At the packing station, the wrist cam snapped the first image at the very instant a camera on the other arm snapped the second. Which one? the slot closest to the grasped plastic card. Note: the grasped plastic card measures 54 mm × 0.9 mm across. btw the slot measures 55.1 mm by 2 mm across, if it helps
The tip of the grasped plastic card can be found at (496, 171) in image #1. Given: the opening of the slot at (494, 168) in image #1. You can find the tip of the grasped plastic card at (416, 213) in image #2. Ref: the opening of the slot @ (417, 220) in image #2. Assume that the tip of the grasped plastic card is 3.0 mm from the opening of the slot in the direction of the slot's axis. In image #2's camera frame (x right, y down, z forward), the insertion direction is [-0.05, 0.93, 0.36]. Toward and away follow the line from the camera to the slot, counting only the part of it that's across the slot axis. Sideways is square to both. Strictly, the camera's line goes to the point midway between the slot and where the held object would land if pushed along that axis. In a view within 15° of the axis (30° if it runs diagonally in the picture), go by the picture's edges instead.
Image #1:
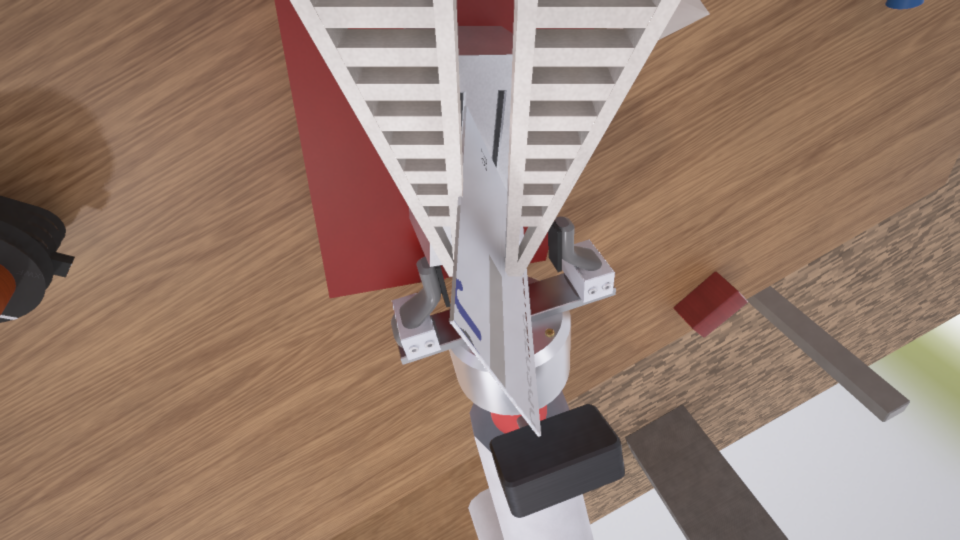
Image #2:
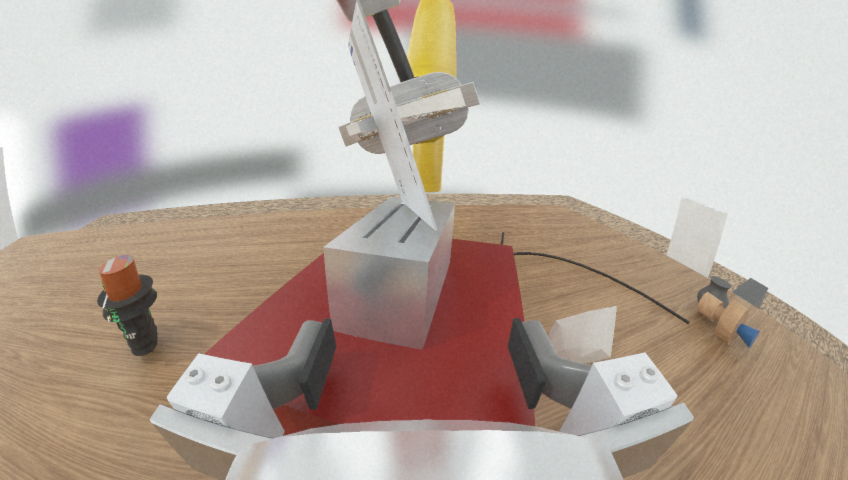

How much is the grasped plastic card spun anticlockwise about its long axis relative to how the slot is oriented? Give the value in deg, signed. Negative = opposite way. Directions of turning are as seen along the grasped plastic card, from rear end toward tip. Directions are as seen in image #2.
28
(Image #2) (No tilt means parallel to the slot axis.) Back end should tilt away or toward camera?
away
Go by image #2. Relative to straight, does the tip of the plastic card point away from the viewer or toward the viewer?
away
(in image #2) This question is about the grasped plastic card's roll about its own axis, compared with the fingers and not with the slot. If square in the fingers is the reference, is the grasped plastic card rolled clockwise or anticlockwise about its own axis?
Anticlockwise
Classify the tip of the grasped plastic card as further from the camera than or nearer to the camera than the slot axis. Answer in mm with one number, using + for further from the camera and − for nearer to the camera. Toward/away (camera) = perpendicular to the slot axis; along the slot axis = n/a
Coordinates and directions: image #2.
0.4
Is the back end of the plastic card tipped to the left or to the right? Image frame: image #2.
left
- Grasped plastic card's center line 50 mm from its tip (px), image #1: (499, 273)
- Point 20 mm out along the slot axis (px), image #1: (516, 196)
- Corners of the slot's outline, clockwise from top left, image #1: (499, 93), (505, 92), (490, 230), (486, 230)
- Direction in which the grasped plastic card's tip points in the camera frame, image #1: [0.00, -0.72, 0.70]
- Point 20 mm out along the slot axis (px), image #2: (419, 175)
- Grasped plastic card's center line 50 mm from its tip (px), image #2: (379, 103)
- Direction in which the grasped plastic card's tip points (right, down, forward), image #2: [0.31, 0.87, 0.38]
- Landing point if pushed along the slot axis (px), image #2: (416, 219)
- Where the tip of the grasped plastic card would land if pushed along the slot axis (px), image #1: (493, 167)
